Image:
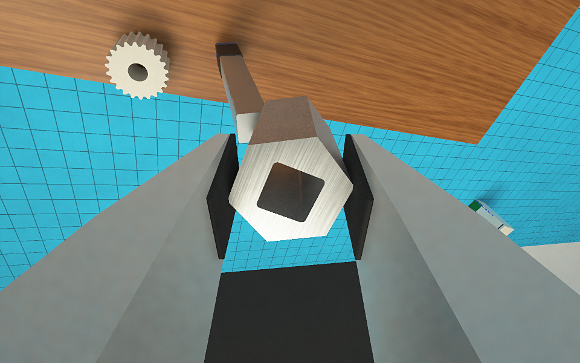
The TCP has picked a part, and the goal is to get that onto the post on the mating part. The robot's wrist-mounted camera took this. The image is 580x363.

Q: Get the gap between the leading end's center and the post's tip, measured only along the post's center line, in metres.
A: 0.0055 m

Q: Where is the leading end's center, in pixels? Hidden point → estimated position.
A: (290, 132)

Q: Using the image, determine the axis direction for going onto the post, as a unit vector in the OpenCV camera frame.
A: [-0.26, -0.61, 0.74]

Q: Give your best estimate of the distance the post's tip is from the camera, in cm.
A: 11.9 cm

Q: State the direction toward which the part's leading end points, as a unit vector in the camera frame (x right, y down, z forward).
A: [0.00, -0.44, 0.90]

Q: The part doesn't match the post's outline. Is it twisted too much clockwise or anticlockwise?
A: clockwise

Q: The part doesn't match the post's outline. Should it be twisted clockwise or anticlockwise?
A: anticlockwise

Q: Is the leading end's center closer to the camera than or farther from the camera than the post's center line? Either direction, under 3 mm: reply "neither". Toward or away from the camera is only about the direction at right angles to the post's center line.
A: Farther

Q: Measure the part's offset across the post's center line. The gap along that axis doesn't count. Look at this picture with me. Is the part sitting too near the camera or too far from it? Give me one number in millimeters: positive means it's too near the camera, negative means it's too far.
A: -5.5 mm

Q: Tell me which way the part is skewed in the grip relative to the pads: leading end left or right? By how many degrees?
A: 0°

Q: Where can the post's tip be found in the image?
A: (253, 127)

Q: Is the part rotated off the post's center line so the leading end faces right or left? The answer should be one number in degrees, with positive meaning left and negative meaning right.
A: -10

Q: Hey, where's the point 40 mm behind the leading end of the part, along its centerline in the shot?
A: (290, 176)

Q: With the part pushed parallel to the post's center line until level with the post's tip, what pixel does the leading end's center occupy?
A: (286, 126)

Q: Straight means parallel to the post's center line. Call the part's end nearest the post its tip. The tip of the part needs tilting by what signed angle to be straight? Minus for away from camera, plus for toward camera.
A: +18°

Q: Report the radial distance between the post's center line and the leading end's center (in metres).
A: 0.0135 m
